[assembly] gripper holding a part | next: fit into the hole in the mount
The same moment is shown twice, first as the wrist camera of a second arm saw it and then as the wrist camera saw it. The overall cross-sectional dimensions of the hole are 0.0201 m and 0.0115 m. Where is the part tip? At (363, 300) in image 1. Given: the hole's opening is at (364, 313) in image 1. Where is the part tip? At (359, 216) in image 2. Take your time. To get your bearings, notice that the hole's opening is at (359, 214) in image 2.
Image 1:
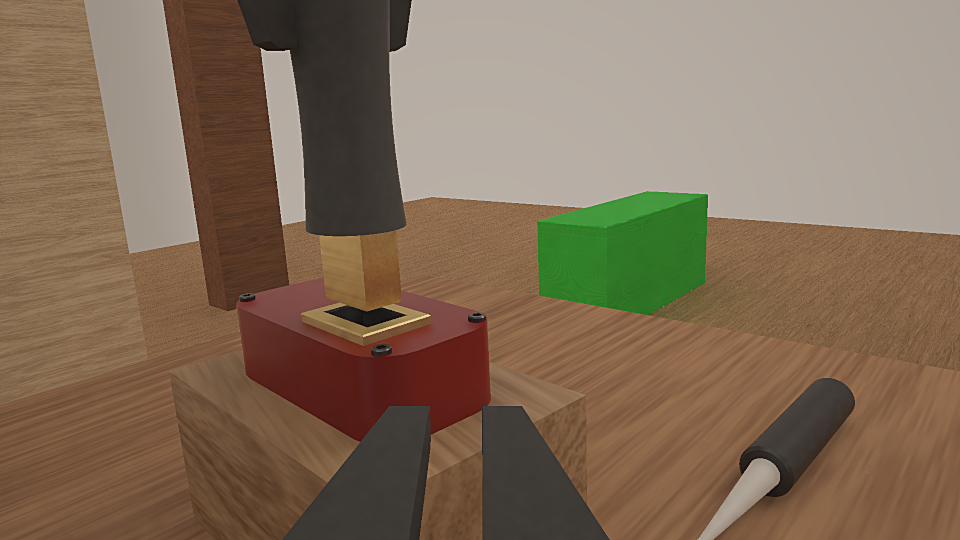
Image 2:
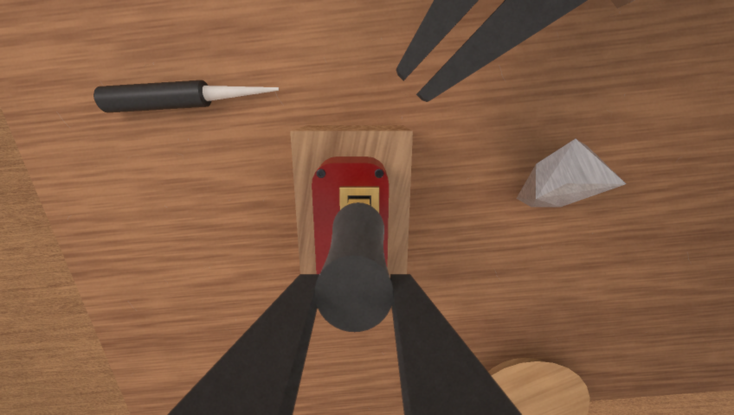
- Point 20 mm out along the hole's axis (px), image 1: (357, 240)
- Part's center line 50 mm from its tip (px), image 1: (345, 107)
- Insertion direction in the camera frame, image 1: [0.05, 0.97, 0.24]
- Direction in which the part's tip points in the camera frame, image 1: [0.05, 0.97, 0.24]
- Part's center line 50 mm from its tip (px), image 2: (356, 258)
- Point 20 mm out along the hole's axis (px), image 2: (358, 227)
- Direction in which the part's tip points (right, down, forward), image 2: [0.00, -0.30, 0.95]
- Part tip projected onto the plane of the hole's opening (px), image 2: (359, 214)
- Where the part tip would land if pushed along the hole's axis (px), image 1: (364, 313)

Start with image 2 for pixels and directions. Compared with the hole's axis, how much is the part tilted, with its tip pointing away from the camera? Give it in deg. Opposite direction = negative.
0

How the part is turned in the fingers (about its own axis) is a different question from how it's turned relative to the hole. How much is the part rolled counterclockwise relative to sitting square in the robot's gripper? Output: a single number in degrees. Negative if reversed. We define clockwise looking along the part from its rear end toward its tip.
0

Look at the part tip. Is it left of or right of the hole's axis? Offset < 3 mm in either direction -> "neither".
neither
